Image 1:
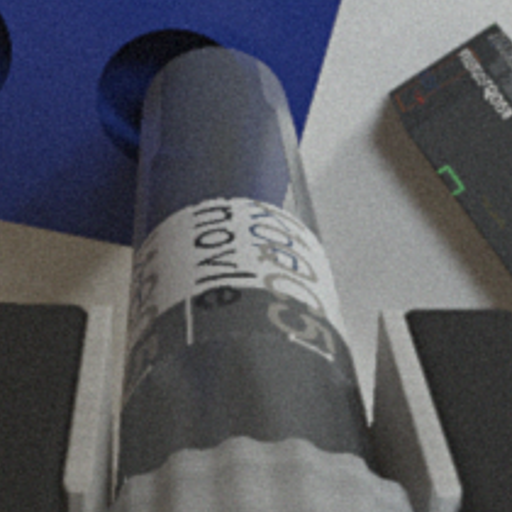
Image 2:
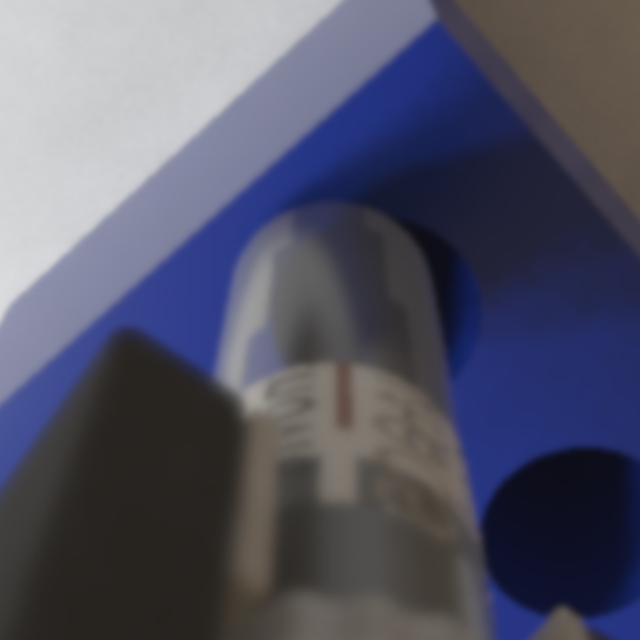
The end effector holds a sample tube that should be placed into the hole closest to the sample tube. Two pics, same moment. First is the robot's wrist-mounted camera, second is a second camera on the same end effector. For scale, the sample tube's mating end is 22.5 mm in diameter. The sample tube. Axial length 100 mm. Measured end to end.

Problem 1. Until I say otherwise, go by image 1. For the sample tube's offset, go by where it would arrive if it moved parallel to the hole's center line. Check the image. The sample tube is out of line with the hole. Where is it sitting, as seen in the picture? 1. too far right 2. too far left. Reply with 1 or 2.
1
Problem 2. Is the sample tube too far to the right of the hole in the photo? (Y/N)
Y
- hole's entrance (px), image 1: (172, 101)
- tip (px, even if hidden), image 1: (215, 113)
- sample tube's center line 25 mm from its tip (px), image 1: (221, 188)
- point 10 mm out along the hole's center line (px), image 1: (172, 126)
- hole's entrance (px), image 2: (375, 317)
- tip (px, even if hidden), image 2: (331, 296)
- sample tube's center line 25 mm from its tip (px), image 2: (330, 379)
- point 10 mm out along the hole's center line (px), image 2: (378, 348)
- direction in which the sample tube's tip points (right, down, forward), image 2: [0.07, -0.41, 0.91]
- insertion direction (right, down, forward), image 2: [0.07, -0.41, 0.91]
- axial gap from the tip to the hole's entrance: 4.2 mm
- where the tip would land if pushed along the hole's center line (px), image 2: (331, 284)
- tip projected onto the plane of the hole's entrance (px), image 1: (214, 103)
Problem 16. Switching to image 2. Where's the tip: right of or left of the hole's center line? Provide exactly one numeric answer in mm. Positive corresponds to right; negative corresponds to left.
-5.0
